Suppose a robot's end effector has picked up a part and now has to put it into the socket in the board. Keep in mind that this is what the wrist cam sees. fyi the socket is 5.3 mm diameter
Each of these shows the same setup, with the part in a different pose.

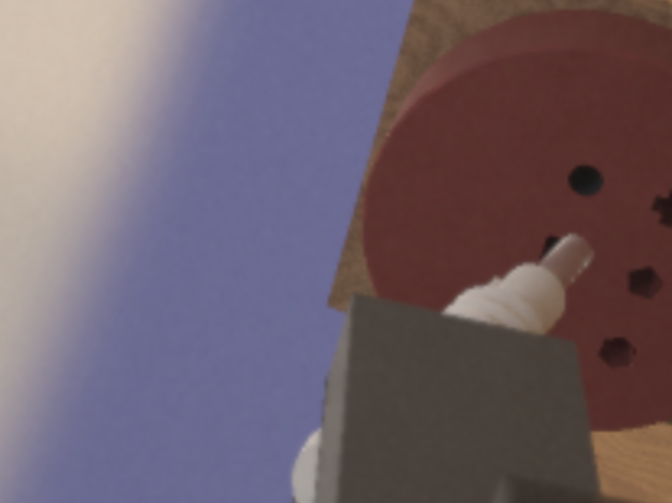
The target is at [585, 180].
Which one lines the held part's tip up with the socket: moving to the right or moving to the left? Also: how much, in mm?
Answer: 0.3 mm left
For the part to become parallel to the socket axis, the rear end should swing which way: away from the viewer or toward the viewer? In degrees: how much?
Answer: 3 deg away
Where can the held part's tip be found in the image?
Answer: [576, 251]
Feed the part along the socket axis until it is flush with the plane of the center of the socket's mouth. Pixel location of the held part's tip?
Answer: [589, 171]
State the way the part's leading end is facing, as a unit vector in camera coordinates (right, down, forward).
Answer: [0.46, -0.23, 0.86]

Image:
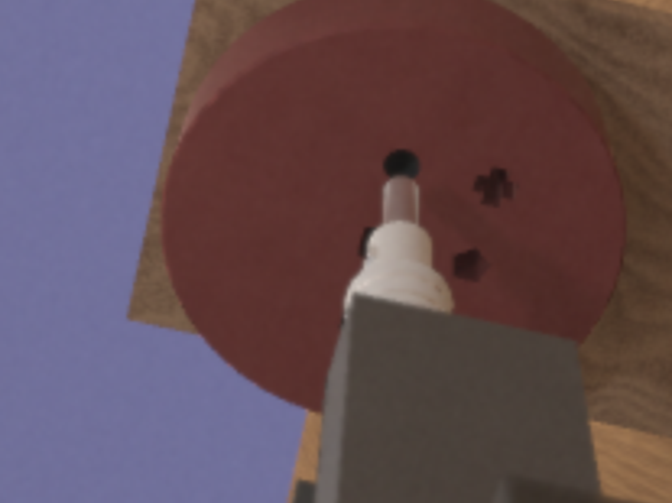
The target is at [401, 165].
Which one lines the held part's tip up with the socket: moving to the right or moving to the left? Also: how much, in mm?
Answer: 0.0 mm
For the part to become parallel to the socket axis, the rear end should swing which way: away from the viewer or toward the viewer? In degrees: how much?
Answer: 0 deg
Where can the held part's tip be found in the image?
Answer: [401, 190]
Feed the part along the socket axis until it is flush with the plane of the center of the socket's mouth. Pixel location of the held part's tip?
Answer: [401, 165]
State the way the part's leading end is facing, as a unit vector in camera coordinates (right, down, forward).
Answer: [0.01, -0.39, 0.92]

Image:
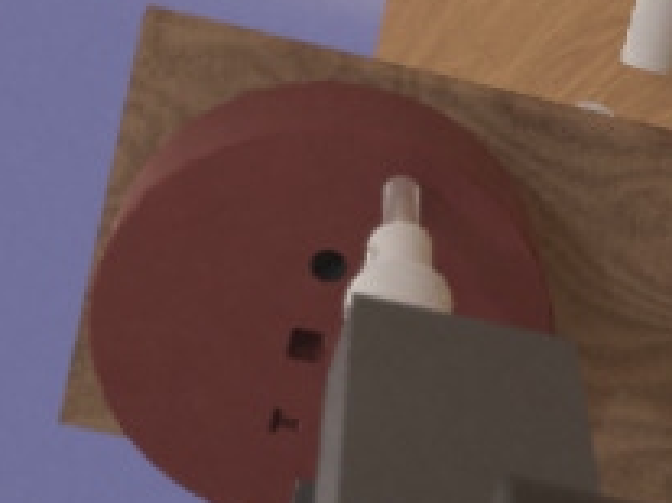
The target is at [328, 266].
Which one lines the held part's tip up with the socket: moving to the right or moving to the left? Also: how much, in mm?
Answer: 9.7 mm left
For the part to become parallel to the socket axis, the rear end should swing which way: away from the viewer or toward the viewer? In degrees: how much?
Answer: 4 deg toward
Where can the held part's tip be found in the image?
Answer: [401, 190]
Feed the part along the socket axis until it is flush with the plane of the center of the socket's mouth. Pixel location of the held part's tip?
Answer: [401, 179]
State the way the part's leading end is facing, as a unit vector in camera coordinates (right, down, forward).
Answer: [0.01, -0.39, 0.92]

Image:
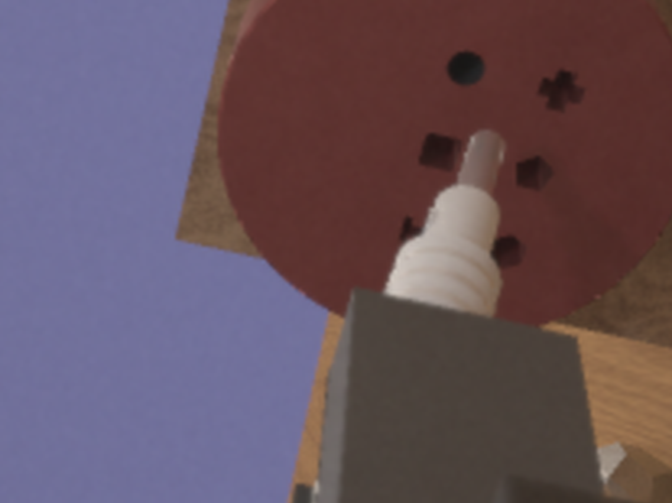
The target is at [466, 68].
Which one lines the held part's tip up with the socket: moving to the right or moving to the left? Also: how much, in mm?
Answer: 1.9 mm left
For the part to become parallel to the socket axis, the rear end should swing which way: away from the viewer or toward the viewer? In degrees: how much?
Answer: 6 deg toward
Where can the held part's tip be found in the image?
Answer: [487, 143]
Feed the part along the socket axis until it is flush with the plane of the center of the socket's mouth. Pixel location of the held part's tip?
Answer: [484, 110]
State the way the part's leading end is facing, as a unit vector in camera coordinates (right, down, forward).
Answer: [0.23, -0.50, 0.84]

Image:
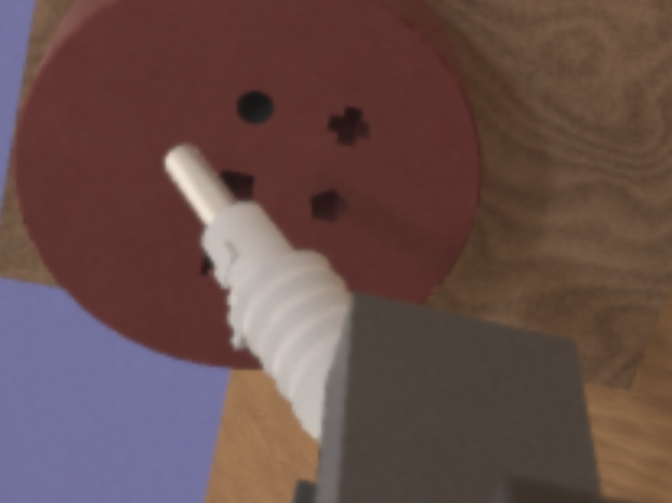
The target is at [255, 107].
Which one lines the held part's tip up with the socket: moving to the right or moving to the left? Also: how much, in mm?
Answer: 8.6 mm right
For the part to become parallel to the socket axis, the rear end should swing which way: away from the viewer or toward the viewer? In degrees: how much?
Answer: 7 deg toward
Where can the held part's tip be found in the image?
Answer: [181, 159]
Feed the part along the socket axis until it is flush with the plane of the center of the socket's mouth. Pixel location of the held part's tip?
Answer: [195, 86]
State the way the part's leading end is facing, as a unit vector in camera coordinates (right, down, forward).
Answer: [-0.54, -0.51, 0.67]

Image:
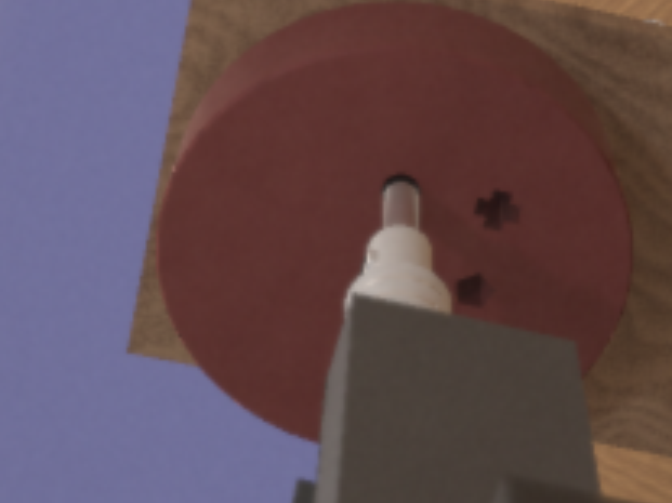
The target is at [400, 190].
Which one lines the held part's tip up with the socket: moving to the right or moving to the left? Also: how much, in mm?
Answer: 0.1 mm left
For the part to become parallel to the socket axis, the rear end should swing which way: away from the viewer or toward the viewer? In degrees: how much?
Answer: 0 deg
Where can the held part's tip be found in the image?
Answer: [401, 196]
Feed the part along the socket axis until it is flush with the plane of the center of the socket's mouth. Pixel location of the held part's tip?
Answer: [401, 190]
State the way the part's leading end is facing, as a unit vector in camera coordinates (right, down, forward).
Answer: [0.01, -0.37, 0.93]

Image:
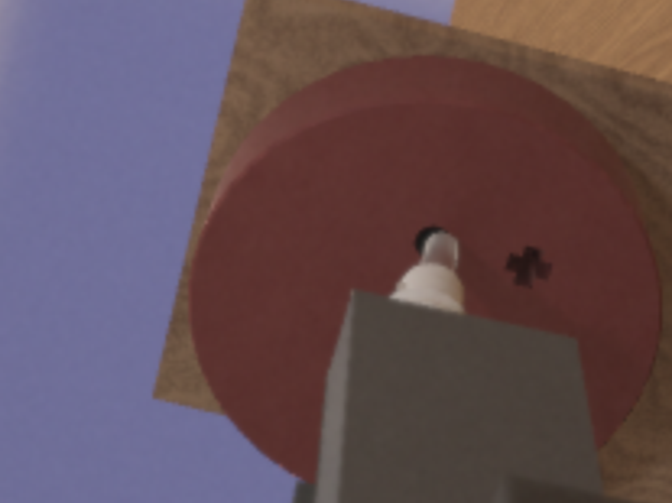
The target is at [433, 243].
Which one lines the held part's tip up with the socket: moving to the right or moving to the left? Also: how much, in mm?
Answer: 1.2 mm left
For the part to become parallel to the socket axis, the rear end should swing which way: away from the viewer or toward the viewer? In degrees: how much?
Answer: 5 deg away
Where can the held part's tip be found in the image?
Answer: [442, 247]
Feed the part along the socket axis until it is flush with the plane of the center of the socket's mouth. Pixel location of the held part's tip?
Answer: [442, 244]
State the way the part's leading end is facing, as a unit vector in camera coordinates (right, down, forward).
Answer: [0.12, -0.23, 0.96]

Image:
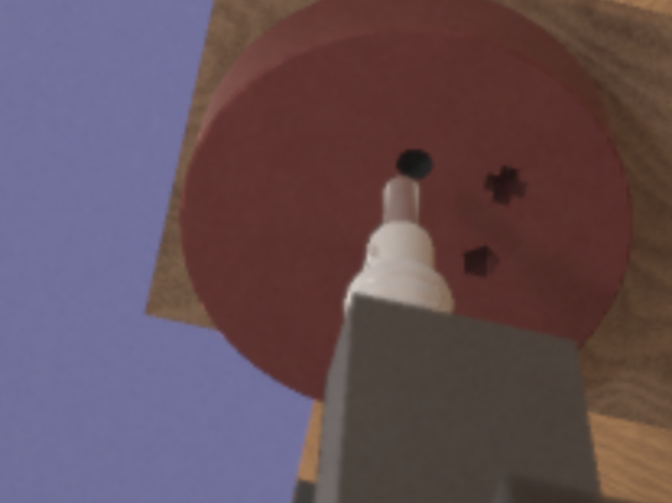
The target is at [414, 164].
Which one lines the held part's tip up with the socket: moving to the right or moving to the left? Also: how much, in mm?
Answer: 1.7 mm right
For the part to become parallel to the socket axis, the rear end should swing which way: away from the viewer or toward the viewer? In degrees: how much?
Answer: 0 deg
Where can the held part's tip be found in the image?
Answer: [402, 190]
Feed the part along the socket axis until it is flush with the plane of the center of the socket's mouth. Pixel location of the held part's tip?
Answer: [403, 149]
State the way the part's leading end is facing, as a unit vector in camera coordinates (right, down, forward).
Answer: [0.01, -0.39, 0.92]
